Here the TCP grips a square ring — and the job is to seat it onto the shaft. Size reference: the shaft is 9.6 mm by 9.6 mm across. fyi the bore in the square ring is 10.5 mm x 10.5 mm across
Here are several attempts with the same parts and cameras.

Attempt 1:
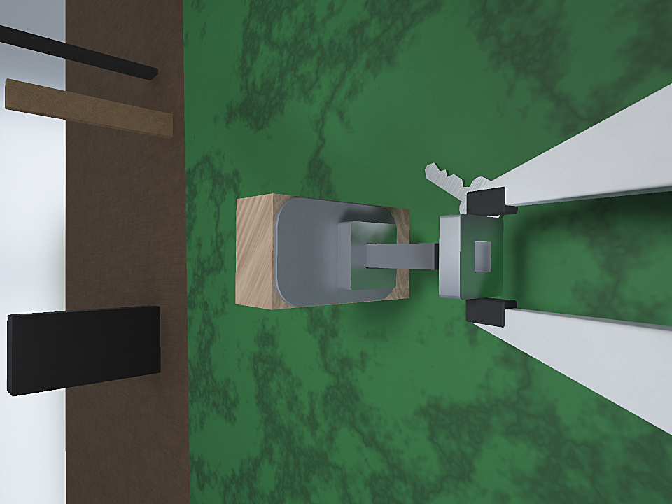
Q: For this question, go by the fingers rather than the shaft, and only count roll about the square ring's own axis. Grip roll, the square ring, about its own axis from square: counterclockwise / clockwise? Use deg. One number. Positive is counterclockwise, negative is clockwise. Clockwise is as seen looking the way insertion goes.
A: 0
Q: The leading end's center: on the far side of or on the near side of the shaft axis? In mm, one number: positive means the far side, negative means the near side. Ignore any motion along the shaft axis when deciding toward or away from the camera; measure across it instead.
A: 0

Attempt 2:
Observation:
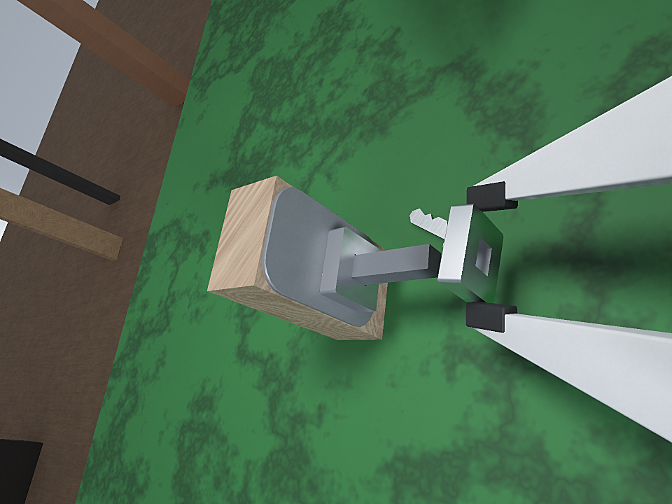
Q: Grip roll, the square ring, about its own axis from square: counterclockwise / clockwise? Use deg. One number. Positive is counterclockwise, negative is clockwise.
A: -21
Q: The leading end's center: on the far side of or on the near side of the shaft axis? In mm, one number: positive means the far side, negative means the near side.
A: 0
